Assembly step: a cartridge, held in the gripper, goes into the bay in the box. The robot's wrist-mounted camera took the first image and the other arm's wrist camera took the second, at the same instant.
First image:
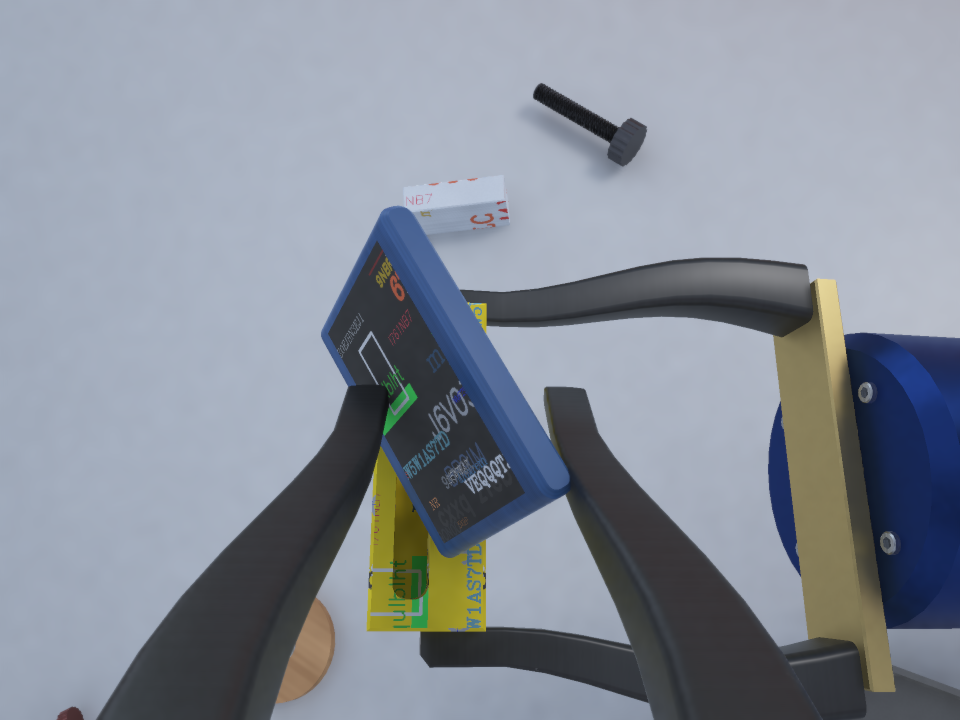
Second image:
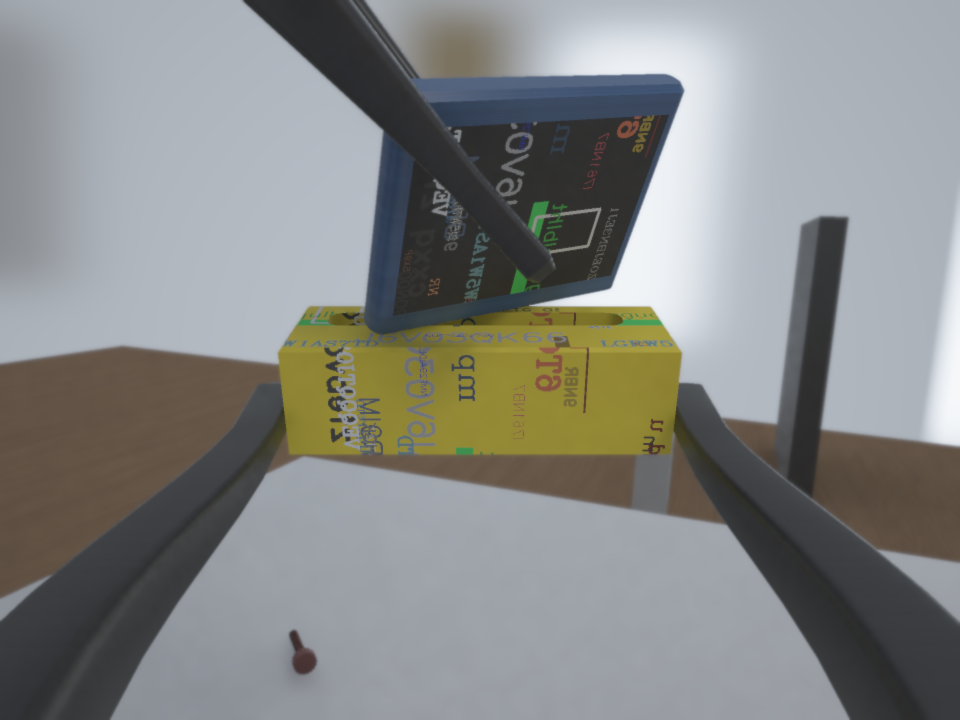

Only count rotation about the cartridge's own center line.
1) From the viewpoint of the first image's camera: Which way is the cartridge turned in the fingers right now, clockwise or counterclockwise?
counterclockwise

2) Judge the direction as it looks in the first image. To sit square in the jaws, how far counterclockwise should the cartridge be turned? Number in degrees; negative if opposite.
-34

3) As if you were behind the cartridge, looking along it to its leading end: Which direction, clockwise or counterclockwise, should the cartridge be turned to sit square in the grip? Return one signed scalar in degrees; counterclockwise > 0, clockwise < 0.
-34

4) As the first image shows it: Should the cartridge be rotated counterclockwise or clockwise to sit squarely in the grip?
clockwise

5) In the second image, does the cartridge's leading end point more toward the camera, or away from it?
away

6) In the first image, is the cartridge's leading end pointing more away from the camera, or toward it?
away
